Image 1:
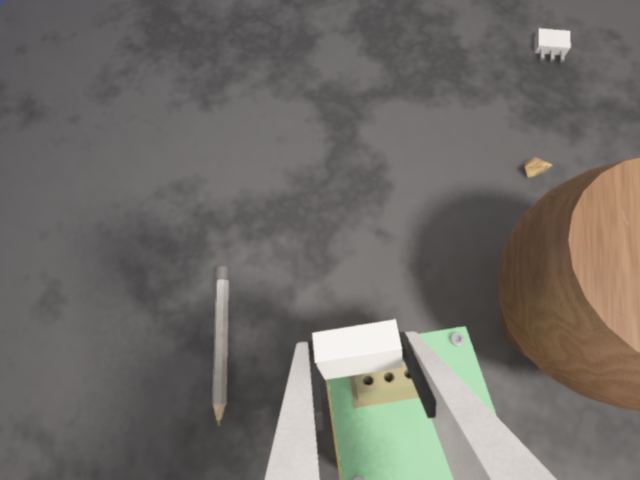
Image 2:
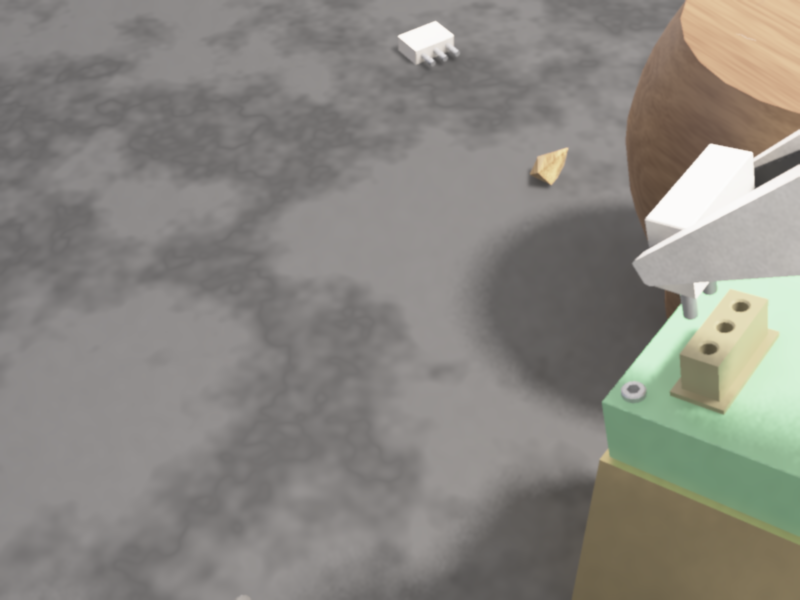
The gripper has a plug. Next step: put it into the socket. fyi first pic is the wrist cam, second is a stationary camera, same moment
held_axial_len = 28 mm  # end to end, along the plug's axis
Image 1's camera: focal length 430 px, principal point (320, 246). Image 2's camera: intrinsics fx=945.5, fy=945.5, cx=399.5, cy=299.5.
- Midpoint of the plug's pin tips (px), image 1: (364, 369)
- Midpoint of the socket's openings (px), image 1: (388, 376)
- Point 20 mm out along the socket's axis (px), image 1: (390, 359)
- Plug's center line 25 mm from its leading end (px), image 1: (356, 344)
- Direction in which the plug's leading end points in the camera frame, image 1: [0.17, 0.54, 0.83]
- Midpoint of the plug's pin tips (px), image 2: (709, 290)
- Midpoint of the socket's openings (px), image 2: (724, 326)
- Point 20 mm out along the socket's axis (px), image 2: (722, 257)
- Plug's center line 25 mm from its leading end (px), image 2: (700, 198)
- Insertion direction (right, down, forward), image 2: [0.23, 0.76, 0.61]
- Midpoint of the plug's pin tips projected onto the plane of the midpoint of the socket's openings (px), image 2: (712, 354)
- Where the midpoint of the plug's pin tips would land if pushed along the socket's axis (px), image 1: (364, 384)

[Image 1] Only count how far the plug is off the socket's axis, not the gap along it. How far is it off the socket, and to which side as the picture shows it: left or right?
8.9 mm to the left

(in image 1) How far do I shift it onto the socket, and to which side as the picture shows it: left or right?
8.9 mm to the right

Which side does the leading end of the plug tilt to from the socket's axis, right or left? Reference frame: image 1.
Right

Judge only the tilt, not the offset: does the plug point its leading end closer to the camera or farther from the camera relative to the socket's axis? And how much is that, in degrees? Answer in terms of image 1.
Farther, 1°

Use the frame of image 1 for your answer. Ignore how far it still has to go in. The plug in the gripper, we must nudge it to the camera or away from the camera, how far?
Away from the camera, 4.1 mm.

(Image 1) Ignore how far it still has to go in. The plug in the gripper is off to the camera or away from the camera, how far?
To the camera, 4.1 mm.

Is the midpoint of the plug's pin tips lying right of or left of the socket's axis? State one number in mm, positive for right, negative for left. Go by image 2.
-2.9

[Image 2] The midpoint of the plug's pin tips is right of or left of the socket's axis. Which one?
Left

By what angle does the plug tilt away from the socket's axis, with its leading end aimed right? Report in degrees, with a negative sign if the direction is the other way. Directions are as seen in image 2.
2

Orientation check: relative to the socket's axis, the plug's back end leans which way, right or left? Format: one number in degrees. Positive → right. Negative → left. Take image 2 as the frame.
-2
